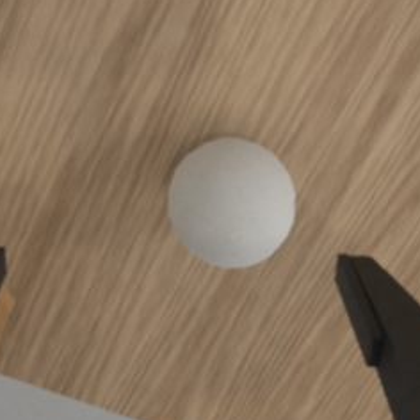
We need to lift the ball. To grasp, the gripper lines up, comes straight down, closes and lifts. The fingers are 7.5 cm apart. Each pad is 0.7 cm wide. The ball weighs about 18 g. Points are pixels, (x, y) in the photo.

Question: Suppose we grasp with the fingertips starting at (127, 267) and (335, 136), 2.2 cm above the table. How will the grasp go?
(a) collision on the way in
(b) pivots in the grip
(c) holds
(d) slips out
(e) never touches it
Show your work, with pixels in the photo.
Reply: Way in: clear.
The fingers overlap it by 1.6 cm from their tips.
Width at the pads: 3.6 cm
Once gripped, the pads press on it about 10° from head-on.
Weight: about 18 g
Center of mass: (231, 201), 0.1 cm horizontally from the middle of where it's gripped
The pads can hold that.
Answer: c
